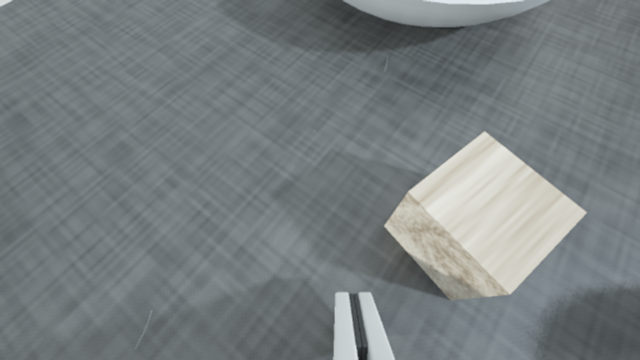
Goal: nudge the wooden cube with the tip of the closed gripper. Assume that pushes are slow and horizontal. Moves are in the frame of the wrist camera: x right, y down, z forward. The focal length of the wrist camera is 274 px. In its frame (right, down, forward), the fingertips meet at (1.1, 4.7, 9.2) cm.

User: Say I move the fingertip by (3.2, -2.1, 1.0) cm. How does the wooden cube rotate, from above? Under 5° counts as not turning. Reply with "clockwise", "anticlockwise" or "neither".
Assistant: neither

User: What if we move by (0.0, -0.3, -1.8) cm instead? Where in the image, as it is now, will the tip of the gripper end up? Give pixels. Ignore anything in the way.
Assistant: (360, 343)

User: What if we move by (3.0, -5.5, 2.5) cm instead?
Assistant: (415, 161)

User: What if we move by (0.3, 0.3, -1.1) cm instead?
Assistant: (365, 351)
